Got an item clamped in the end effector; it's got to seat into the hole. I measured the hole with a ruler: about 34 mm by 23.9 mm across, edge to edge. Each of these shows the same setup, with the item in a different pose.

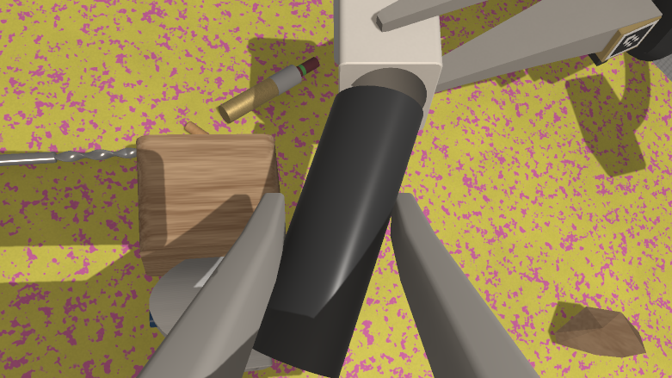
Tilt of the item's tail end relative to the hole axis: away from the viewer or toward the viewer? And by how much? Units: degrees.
away, 6.1°

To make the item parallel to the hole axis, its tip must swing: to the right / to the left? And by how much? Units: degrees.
left, 19.1°

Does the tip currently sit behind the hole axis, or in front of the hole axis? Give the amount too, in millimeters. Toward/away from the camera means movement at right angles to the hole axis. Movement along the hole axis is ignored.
in front, 6 mm

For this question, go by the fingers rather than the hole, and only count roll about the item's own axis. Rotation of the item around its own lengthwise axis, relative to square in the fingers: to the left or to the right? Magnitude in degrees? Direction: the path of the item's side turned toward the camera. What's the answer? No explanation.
right, 25.3°

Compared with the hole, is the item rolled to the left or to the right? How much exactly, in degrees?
right, 26.5°
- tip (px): [376, 109]
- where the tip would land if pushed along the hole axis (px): [376, 90]
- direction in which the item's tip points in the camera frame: [0.32, -0.93, 0.17]

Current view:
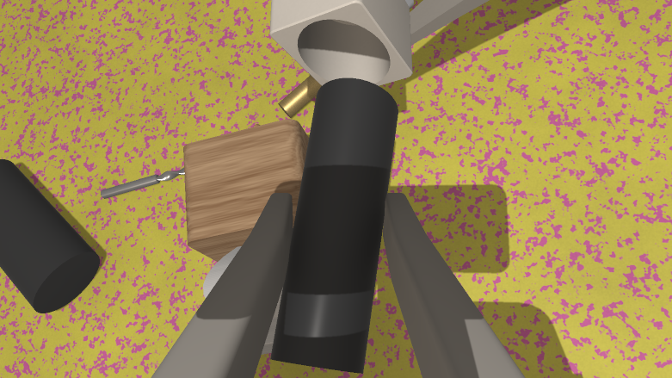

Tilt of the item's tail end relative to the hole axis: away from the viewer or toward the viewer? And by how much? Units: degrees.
away, 4.1°

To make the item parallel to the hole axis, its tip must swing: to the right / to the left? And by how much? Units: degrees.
left, 8.7°

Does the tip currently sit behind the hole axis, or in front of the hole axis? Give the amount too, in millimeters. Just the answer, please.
behind, 4 mm

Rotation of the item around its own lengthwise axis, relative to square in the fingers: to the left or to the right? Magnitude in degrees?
left, 6.7°

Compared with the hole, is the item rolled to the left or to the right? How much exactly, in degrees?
right, 22.0°
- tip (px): [357, 107]
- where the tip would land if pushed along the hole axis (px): [356, 65]
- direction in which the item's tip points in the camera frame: [0.15, -0.96, 0.24]

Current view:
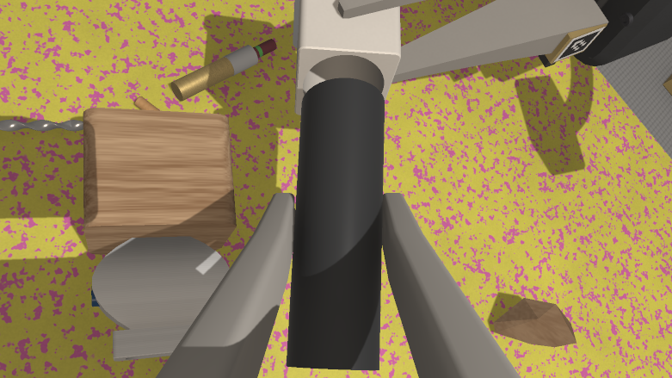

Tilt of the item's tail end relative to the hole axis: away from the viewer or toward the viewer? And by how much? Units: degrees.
away, 3.3°

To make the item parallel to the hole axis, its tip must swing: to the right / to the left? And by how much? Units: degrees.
left, 1.6°

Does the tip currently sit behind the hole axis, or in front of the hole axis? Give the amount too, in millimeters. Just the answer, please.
in front, 4 mm

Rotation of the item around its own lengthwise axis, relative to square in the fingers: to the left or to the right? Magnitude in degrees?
right, 5.6°

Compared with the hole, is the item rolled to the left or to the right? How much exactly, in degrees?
left, 0.2°
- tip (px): [342, 106]
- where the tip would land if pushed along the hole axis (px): [343, 80]
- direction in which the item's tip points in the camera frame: [0.04, -0.97, 0.24]

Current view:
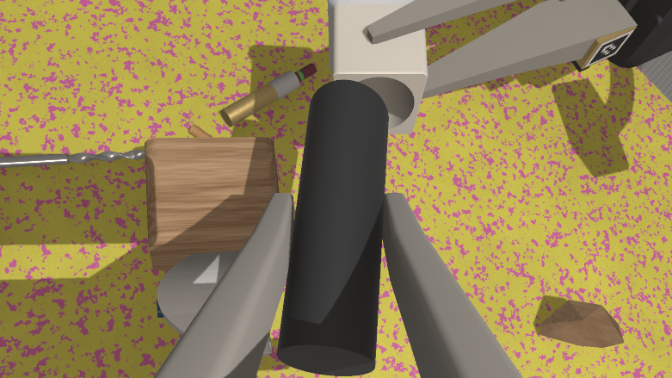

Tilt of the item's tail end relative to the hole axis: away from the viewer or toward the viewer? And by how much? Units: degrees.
toward, 7.7°

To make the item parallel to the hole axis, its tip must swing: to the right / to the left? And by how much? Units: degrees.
left, 4.4°

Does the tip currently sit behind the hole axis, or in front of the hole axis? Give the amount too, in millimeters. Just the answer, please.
in front, 10 mm

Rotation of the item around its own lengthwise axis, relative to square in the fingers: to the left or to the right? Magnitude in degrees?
left, 6.3°

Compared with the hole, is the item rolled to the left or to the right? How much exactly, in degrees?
left, 6.6°
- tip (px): [349, 117]
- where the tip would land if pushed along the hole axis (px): [348, 90]
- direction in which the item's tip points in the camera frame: [0.08, -0.90, 0.43]
